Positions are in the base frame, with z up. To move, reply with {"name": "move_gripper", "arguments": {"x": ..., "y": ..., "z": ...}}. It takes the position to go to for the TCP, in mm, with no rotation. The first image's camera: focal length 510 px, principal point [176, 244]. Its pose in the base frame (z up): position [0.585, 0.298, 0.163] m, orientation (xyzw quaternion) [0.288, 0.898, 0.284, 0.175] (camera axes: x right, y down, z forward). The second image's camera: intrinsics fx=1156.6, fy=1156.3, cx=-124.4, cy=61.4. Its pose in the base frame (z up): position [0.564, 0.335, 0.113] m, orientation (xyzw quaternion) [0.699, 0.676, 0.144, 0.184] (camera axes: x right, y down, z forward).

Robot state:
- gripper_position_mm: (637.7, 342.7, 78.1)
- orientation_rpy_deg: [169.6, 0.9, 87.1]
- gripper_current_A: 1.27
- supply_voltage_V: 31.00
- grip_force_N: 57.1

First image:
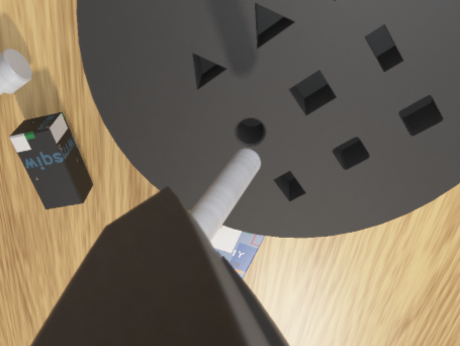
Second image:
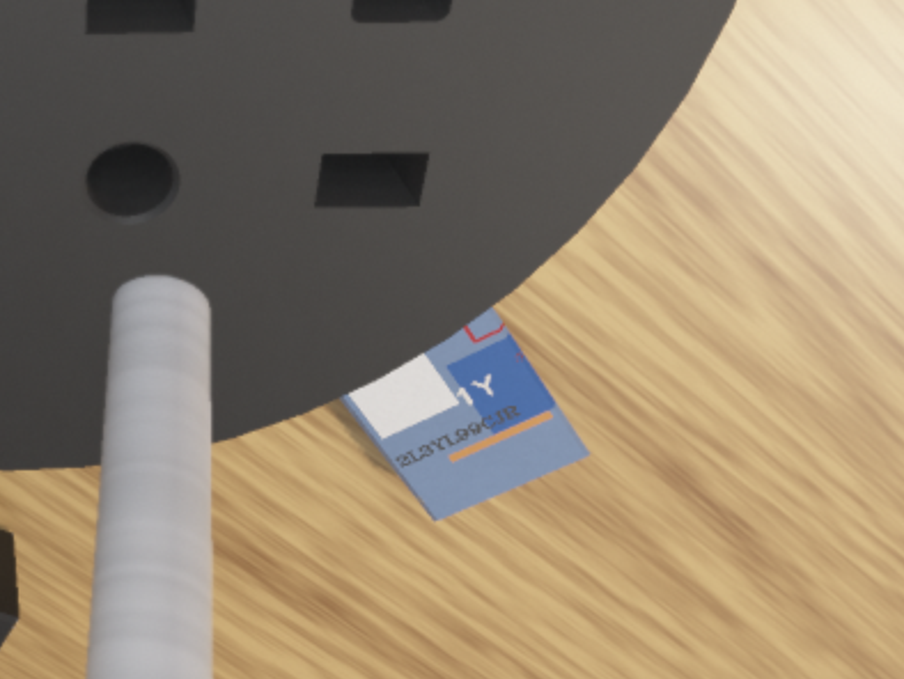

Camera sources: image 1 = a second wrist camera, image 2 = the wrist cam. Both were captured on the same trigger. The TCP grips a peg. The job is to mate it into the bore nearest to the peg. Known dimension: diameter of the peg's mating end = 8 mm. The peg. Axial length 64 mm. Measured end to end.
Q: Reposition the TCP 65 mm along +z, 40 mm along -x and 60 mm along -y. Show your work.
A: Now at (637.7, 342.7, 78.1)
Move by (-40.0, -60.0, 65.0)
x: 637.7 - 40.0 = 597.7
y: 342.7 - 60.0 = 282.7
z: 78.1 + 65.0 = 143.1
Answer: {"name": "move_gripper", "arguments": {"x": 597.7, "y": 282.7, "z": 143.1}}
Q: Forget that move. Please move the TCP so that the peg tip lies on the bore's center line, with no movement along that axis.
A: {"name": "move_gripper", "arguments": {"x": 637.8, "y": 342.8, "z": 78.1}}
